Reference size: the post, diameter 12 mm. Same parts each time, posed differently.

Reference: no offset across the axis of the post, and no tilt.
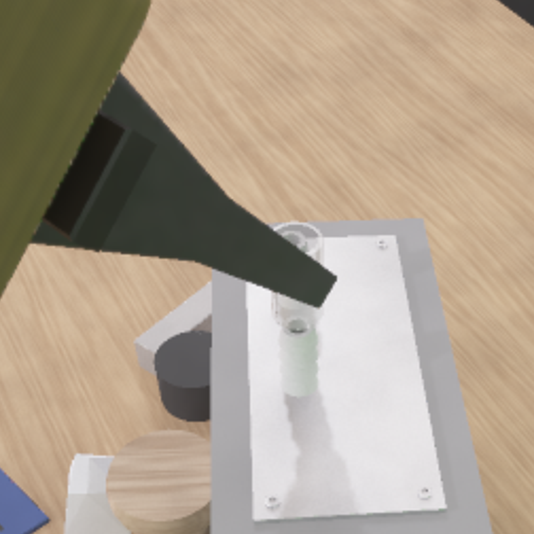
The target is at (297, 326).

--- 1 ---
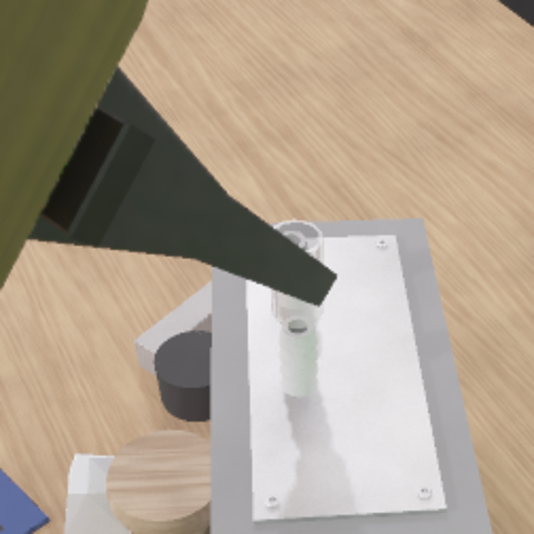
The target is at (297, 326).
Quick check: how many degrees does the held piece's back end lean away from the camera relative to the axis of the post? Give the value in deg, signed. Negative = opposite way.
0
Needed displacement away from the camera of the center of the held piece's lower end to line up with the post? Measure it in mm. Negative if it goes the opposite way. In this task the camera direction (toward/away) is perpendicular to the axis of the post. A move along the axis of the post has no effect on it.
0.0

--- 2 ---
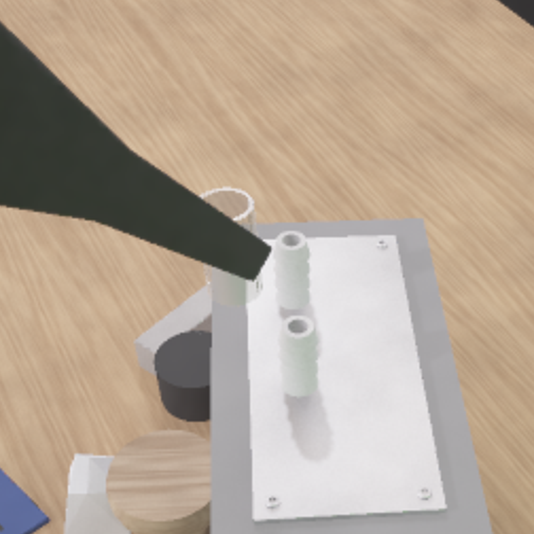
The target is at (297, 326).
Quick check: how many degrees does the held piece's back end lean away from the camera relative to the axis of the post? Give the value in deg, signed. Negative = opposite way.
2
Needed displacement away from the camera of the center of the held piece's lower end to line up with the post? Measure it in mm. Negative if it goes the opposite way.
6.4

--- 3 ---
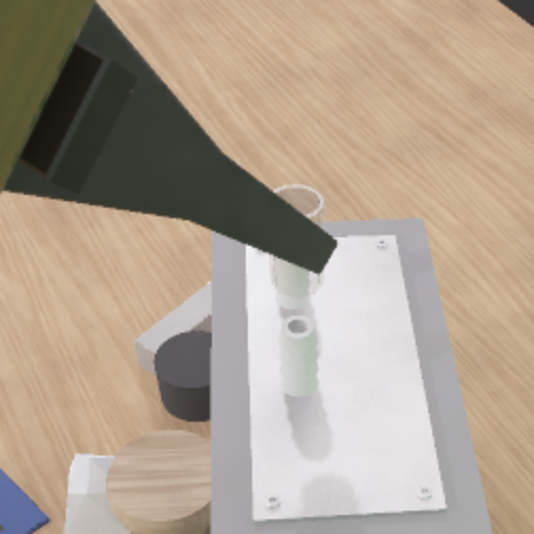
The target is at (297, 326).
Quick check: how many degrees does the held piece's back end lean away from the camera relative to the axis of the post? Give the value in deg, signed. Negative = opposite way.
0
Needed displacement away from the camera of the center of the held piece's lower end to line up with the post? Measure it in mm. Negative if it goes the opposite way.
-1.8

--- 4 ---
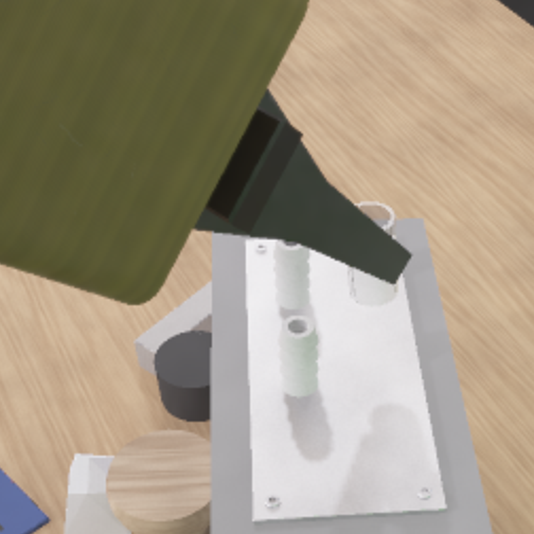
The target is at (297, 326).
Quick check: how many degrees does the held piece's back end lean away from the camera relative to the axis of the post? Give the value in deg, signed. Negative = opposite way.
1
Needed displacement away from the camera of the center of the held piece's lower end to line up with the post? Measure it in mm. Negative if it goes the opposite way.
-13.6

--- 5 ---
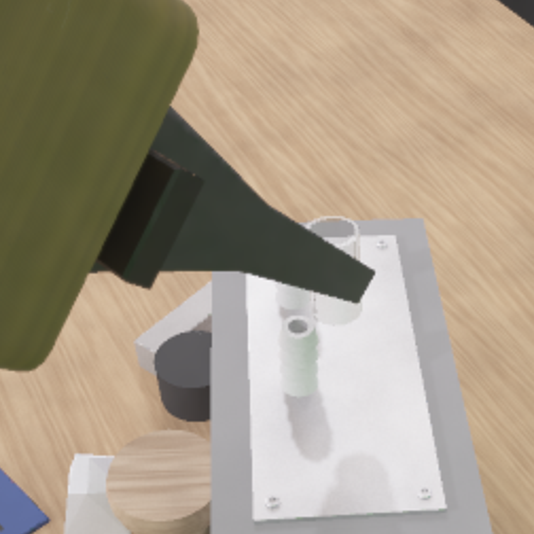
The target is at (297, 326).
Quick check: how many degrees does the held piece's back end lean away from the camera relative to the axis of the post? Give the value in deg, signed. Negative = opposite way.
3
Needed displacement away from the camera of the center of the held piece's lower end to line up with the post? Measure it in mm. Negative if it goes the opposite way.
0.7

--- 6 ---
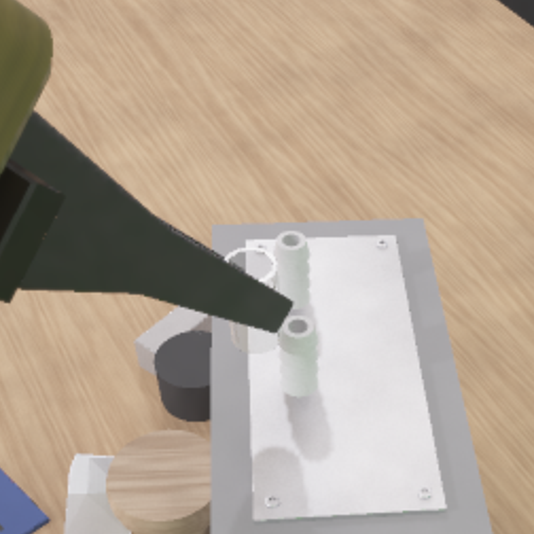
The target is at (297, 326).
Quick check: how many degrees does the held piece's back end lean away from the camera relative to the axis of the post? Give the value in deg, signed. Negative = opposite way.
-1
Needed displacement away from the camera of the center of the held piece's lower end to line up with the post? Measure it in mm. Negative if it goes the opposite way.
4.1

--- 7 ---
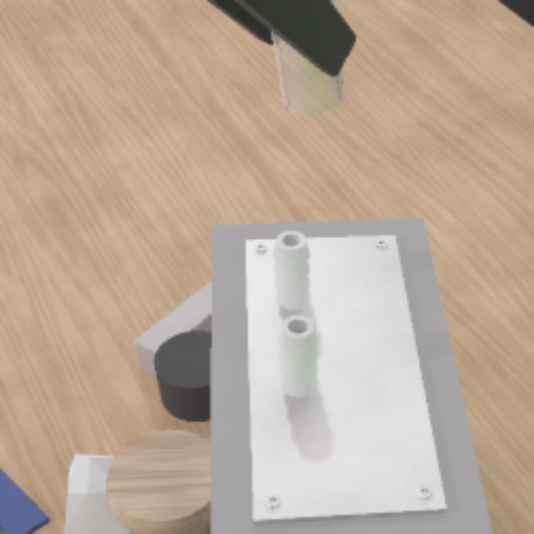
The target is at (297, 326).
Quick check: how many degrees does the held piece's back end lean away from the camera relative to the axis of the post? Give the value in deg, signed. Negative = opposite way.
1
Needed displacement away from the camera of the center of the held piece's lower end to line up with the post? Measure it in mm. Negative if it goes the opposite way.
-5.2
